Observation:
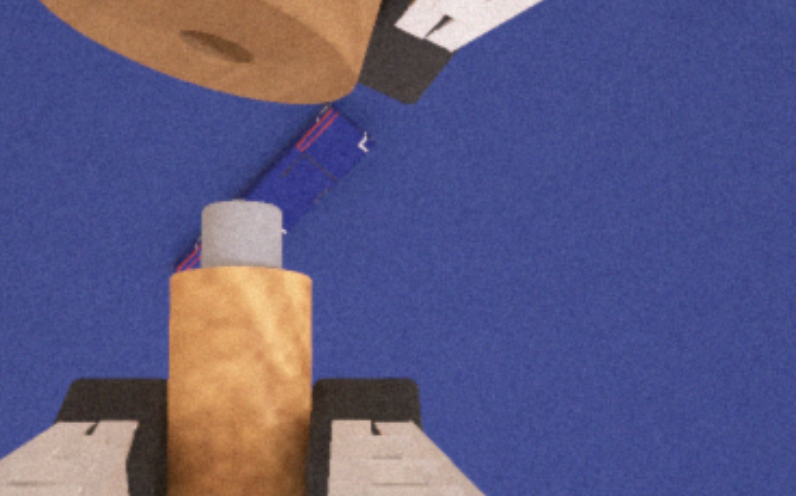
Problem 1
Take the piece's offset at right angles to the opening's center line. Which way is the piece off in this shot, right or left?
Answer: It's off to the right.
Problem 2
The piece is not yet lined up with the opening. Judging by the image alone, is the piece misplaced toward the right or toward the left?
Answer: Toward the right
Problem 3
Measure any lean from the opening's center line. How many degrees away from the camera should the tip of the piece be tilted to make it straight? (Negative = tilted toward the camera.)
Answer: -4.1°
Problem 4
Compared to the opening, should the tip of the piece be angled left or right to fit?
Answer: Right.
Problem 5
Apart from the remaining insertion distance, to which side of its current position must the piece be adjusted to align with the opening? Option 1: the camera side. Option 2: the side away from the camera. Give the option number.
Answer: 2
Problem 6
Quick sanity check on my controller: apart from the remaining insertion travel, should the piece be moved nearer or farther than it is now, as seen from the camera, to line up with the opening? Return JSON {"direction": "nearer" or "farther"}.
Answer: {"direction": "farther"}
